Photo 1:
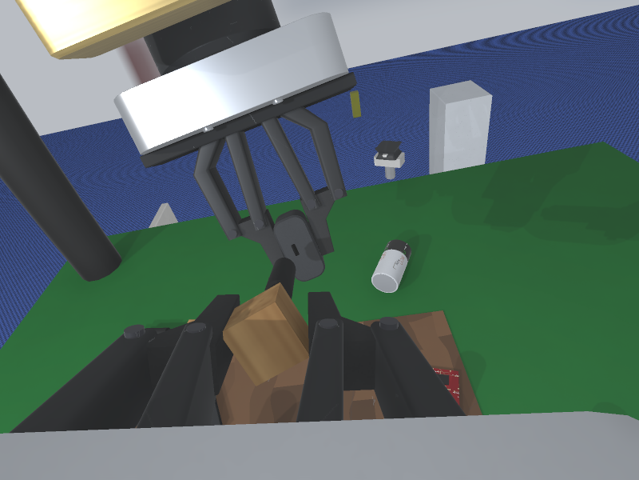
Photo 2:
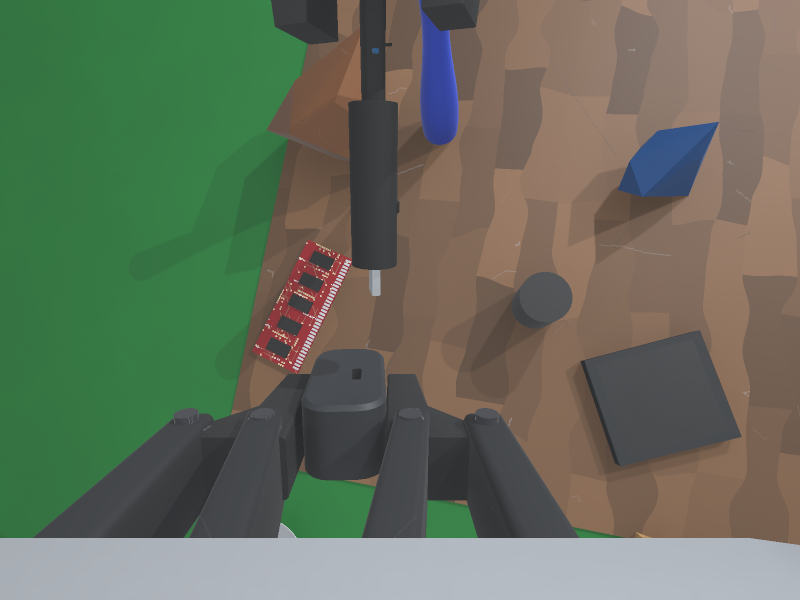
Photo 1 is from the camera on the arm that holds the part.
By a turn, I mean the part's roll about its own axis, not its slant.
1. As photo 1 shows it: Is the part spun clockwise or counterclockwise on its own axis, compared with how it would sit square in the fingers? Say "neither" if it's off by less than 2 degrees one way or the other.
counterclockwise
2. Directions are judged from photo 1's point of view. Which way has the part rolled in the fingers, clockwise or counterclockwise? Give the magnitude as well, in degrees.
29 degrees counterclockwise
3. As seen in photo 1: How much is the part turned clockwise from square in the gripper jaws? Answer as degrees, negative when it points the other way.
-29
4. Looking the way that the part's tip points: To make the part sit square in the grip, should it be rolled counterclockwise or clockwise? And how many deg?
29 degrees clockwise
